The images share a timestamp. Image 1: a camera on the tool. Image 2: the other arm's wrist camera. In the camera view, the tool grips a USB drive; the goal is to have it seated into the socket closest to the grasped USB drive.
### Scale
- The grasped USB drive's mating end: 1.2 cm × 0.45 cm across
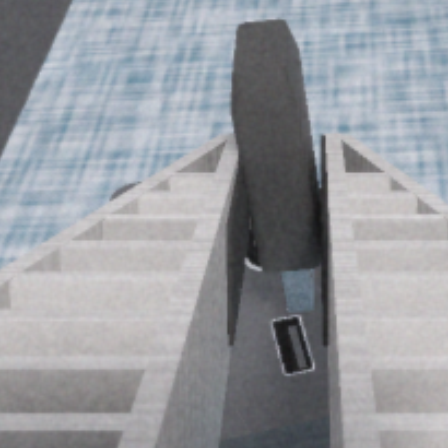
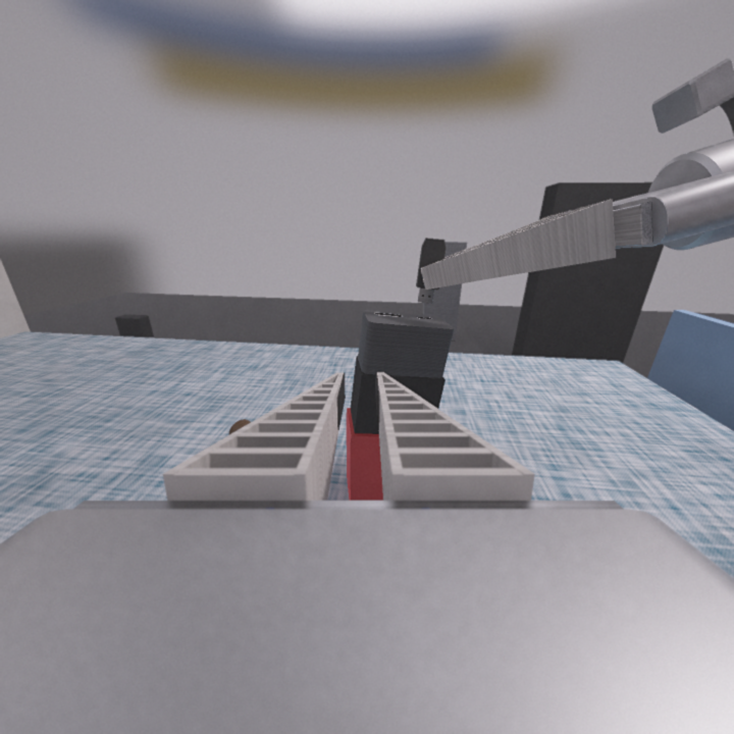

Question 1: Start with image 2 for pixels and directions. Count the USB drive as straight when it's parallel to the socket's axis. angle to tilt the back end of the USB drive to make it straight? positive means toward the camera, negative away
-4°

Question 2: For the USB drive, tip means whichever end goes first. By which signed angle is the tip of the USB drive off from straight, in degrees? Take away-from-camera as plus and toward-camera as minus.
+4°

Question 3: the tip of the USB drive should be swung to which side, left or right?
left

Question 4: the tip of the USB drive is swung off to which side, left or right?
right

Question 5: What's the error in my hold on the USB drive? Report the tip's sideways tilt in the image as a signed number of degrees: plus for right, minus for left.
2°

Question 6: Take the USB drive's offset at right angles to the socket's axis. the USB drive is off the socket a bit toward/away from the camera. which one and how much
away, 2.1 mm

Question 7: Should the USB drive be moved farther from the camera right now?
No

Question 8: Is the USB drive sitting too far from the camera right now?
Yes

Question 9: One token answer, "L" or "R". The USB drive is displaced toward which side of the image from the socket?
L
